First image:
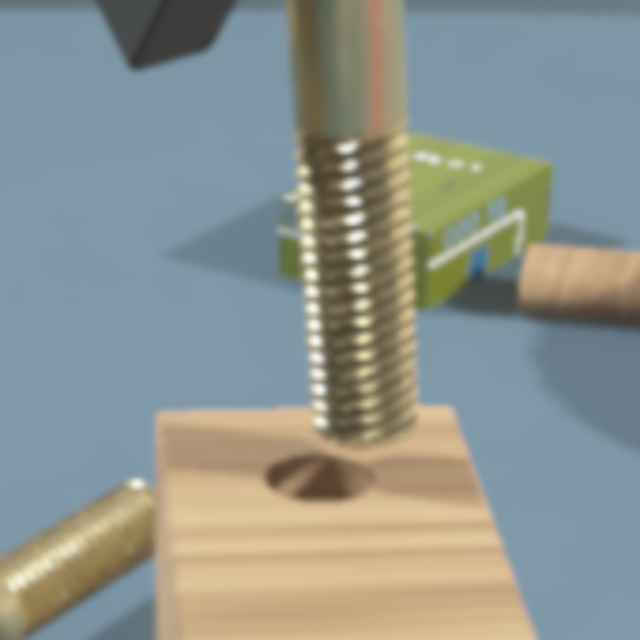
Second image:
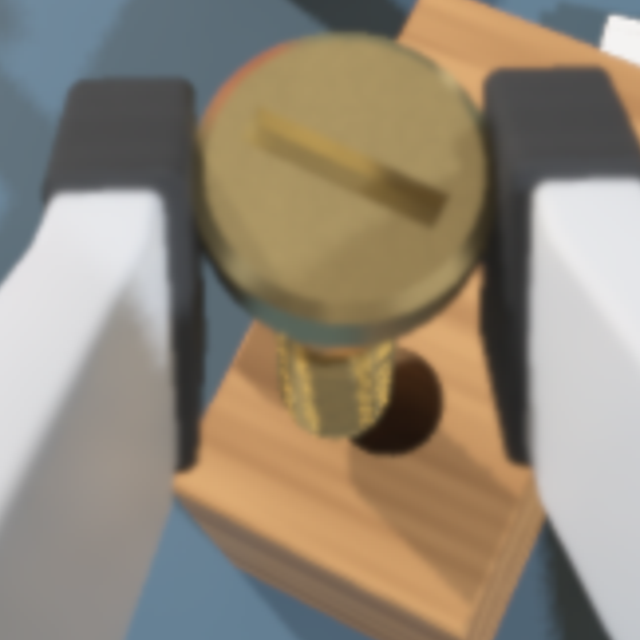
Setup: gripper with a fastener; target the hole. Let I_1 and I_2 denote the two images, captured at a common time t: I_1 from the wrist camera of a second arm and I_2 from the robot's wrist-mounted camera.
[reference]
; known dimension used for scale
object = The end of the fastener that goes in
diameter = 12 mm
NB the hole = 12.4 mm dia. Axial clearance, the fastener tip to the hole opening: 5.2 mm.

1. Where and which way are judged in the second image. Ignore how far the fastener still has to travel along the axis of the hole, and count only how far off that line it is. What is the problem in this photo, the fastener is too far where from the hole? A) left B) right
A
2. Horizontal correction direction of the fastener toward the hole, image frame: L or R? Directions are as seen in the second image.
R
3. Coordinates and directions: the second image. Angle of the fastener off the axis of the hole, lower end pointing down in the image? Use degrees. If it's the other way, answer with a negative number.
-1
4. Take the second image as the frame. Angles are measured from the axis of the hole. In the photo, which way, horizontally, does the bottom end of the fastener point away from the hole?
Left
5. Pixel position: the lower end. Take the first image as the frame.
[365, 426]
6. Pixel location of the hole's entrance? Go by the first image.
[319, 478]
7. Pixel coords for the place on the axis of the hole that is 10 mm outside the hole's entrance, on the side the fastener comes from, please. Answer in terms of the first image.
[322, 395]
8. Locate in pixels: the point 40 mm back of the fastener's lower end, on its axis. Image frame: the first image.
[347, 73]
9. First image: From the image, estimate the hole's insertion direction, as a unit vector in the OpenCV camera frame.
[0.00, 0.85, 0.53]
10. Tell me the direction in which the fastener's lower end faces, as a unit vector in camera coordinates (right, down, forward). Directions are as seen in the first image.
[0.10, 0.83, 0.55]
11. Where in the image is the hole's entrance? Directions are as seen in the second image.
[388, 400]
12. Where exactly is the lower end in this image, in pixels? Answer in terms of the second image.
[333, 385]
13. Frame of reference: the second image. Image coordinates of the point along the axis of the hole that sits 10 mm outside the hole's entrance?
[382, 376]
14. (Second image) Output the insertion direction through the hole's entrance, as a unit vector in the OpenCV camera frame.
[0.14, 0.46, 0.88]
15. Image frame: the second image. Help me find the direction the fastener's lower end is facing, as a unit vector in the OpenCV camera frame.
[0.04, 0.44, 0.90]
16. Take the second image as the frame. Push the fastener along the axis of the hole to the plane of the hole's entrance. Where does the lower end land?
[337, 397]
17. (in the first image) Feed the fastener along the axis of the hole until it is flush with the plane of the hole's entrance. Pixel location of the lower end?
[363, 468]
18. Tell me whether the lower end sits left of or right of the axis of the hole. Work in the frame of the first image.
right
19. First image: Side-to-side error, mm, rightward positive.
4.9 mm
